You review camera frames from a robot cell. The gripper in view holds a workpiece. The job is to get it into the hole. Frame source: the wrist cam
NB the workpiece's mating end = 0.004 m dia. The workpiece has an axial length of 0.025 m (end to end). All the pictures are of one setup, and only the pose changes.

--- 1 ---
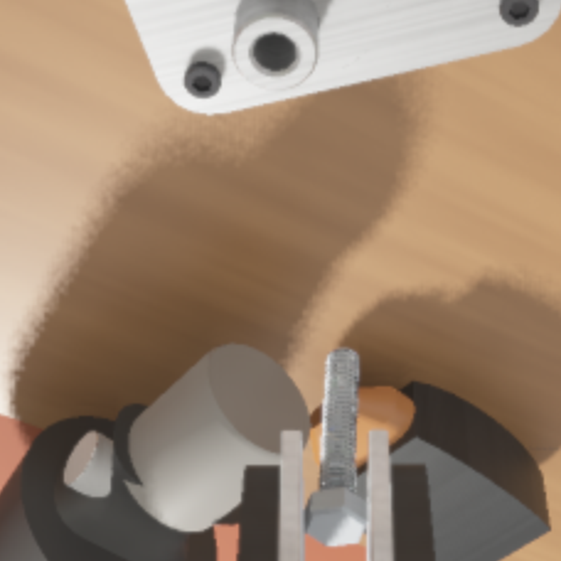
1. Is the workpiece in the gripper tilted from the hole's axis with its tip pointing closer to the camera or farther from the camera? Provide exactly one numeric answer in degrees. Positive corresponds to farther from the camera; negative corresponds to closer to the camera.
-2

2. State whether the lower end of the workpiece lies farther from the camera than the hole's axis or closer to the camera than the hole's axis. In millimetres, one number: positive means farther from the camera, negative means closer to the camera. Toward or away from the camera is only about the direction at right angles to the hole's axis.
28.4

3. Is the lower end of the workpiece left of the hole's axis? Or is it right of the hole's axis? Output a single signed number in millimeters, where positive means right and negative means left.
9.0

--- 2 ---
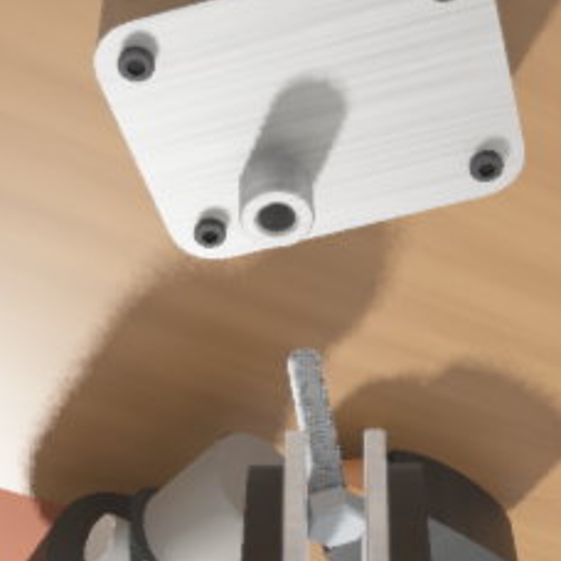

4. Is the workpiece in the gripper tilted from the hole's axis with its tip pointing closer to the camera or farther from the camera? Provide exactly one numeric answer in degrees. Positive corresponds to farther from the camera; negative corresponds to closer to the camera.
0

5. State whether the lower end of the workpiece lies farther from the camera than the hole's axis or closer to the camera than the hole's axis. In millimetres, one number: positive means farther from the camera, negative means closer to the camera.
0.0

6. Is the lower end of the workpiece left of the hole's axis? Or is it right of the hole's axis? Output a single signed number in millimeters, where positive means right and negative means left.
2.5

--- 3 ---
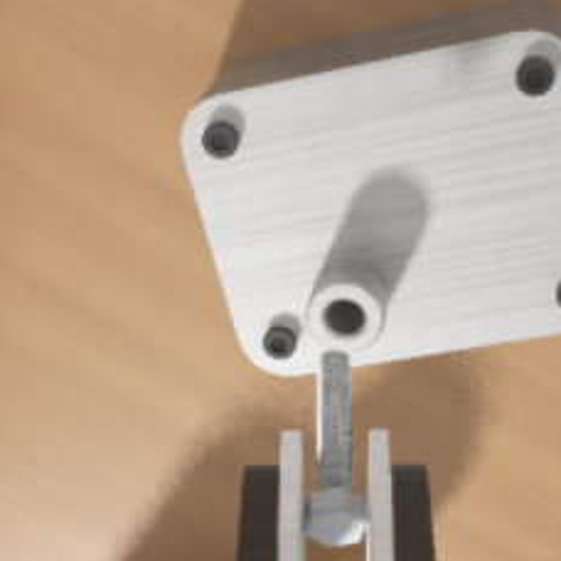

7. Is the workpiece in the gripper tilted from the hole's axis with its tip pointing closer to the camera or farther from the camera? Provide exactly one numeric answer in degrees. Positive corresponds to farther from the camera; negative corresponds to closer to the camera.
-15

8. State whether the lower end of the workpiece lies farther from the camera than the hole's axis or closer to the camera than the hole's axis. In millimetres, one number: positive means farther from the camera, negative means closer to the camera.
0.2

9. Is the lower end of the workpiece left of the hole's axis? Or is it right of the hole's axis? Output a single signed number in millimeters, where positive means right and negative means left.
0.1

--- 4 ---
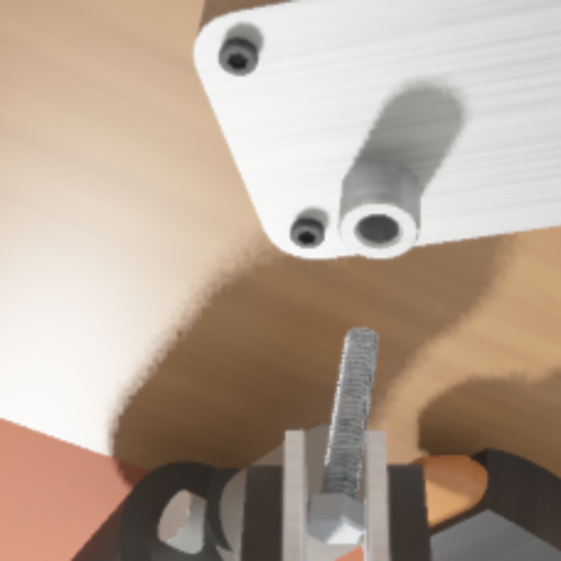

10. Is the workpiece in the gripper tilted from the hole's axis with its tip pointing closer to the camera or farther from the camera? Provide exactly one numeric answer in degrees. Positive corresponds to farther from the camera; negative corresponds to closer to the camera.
-6

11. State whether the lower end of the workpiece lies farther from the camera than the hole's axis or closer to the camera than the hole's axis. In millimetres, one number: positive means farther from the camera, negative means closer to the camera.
2.5

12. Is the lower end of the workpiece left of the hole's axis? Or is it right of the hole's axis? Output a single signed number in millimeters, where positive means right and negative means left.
-1.0

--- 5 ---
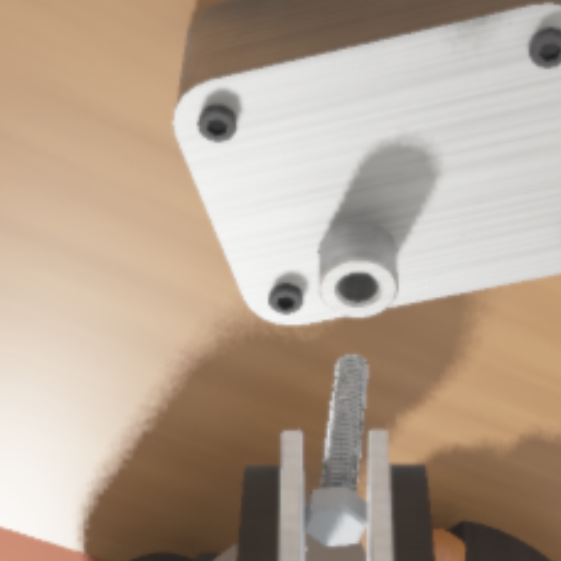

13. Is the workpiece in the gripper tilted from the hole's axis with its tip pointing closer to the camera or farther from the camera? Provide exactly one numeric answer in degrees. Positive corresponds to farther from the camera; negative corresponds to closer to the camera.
2

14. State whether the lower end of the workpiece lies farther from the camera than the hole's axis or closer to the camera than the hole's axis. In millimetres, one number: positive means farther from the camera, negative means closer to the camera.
1.3

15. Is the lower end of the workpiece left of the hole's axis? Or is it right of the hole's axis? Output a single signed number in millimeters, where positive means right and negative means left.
-0.9

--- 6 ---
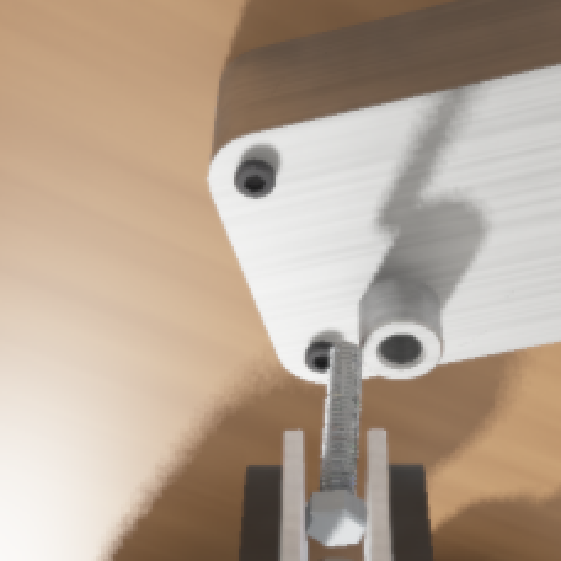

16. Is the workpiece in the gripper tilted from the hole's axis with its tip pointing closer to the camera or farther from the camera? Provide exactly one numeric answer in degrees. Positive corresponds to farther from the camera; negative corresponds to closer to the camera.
-4

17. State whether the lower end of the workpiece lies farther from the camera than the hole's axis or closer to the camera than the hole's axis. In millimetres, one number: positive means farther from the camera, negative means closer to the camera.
-0.7

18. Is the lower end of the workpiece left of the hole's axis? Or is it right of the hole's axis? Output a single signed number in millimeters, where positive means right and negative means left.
-6.5

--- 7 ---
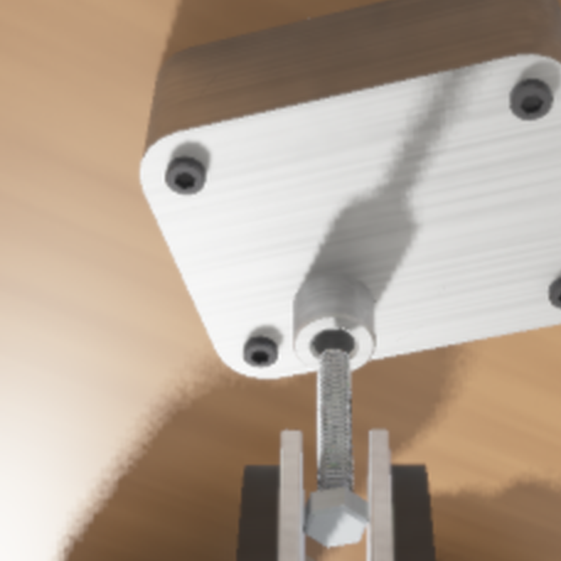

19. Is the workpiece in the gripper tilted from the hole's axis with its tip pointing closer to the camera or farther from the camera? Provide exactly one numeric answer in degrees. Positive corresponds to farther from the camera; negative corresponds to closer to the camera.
0

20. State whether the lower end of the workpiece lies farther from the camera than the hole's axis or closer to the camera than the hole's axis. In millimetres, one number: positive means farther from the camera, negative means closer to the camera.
0.0

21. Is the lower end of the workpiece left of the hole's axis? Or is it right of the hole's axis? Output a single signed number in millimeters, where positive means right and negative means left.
0.0

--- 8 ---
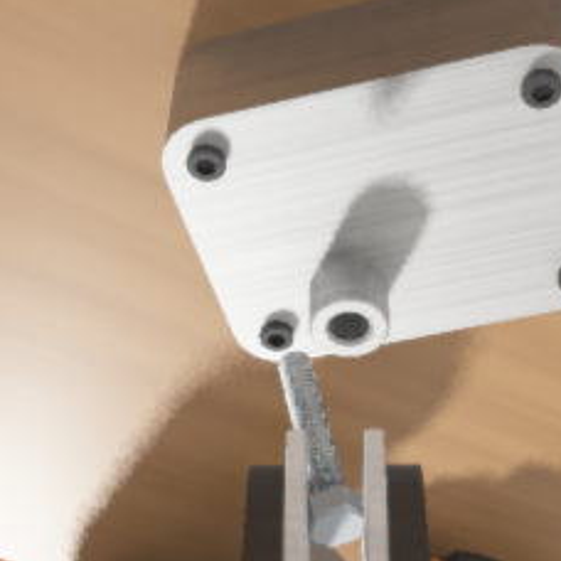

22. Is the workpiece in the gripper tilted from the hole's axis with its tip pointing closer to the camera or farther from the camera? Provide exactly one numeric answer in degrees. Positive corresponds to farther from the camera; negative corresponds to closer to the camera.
0

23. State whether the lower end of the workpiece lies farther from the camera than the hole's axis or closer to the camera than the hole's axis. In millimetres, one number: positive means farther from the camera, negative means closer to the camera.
-1.9

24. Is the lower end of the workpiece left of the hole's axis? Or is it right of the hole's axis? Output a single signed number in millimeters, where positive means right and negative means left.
-6.7
